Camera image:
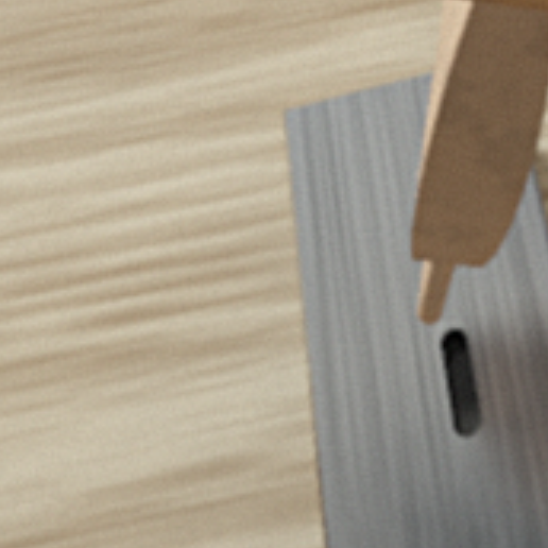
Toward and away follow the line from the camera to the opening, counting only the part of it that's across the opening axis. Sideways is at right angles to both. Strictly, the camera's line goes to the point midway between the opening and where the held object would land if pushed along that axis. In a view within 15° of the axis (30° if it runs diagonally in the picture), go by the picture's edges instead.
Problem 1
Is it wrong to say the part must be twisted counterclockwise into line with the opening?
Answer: No
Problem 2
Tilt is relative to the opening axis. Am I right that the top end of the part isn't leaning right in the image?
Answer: No
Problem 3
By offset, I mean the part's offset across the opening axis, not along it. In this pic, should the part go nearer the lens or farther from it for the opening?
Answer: Nearer
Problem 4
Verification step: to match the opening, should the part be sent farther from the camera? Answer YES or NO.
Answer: NO
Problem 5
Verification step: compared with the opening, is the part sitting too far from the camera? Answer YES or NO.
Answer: YES
